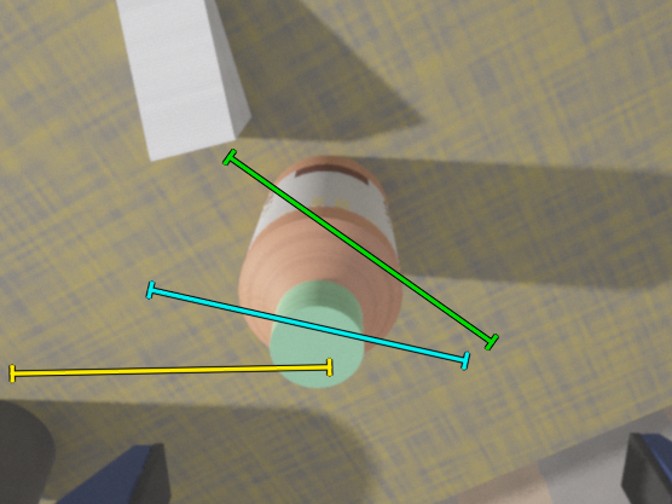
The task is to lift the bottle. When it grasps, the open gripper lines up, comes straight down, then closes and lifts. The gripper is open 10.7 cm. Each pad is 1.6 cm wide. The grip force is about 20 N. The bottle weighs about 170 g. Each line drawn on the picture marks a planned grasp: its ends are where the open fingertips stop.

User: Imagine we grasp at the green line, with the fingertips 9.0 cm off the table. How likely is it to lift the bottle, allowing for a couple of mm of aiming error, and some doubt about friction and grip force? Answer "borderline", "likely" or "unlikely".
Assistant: unlikely
